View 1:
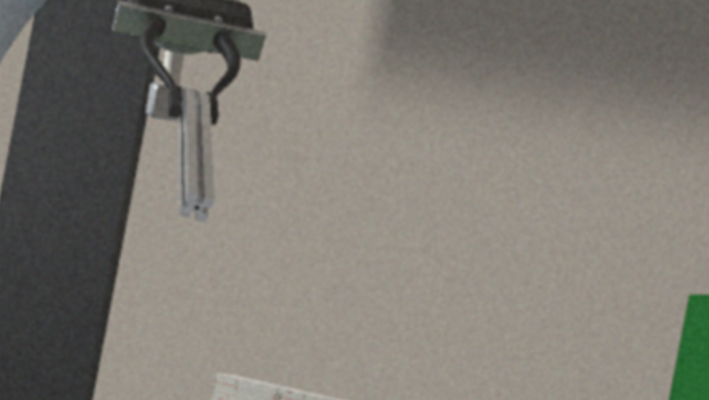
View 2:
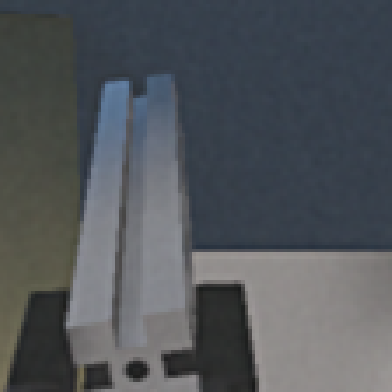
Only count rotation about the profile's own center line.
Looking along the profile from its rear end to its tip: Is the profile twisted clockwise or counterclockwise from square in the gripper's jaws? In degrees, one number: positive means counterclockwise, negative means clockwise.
6.5
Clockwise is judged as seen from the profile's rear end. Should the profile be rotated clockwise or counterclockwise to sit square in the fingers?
clockwise
